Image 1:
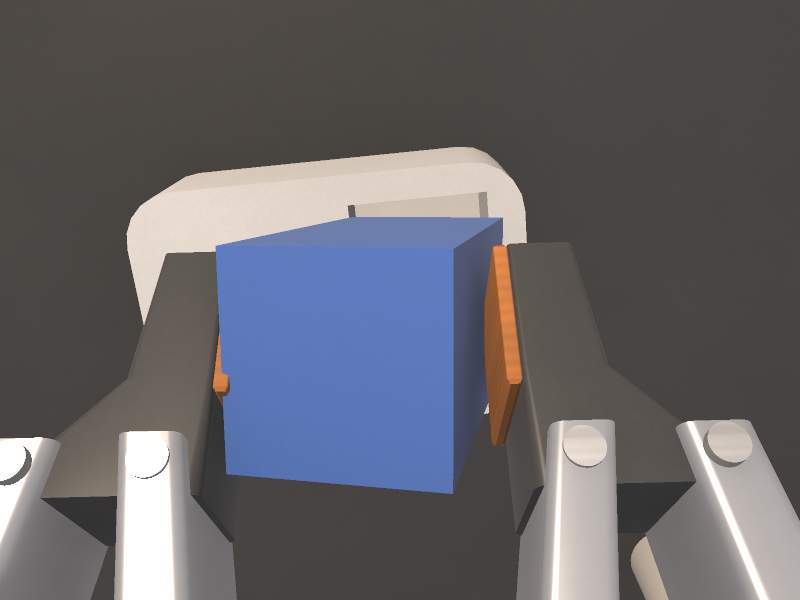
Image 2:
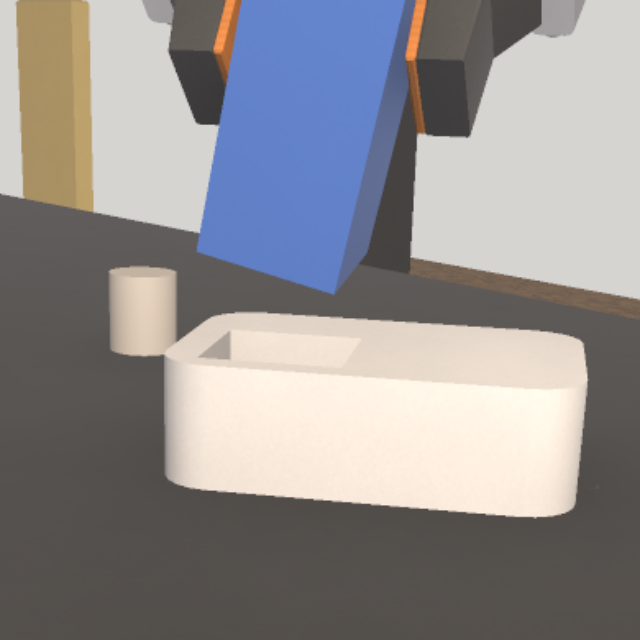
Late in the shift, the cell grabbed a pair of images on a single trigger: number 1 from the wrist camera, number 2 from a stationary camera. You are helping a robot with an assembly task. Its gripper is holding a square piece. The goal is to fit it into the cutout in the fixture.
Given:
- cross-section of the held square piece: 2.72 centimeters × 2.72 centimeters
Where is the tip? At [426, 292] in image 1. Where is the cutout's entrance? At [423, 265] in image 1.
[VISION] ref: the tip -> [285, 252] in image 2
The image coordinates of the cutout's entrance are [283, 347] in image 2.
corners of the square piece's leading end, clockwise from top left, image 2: [196, 251], [241, 214], [367, 252], [334, 294]
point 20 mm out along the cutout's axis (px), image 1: [427, 296]
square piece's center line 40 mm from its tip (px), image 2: [330, 43]
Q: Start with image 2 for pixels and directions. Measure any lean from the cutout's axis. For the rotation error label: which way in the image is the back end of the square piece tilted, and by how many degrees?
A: Right, 10°
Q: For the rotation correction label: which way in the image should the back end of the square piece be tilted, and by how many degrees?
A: Left, 10°
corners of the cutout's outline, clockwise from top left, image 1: [347, 205], [486, 191], [495, 322], [363, 335]
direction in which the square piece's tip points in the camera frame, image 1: [0.23, -0.15, 0.96]
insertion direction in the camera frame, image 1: [0.00, -0.31, 0.95]
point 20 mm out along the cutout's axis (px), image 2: [285, 246]
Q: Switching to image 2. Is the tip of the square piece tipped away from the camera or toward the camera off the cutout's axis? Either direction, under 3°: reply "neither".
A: away
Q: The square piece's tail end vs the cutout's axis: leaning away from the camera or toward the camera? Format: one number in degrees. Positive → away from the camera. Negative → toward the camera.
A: -12
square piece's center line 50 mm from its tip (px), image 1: [345, 358]
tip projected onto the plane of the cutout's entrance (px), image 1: [422, 264]
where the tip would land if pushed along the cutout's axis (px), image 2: [282, 347]
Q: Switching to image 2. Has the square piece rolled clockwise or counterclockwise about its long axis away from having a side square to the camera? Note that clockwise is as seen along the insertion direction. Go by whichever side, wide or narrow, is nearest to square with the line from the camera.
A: clockwise
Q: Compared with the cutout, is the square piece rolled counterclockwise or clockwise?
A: clockwise
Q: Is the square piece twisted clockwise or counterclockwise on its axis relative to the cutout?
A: clockwise
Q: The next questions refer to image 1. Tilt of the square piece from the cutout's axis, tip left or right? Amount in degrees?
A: right, 12°
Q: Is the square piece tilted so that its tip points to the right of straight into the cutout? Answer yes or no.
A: yes
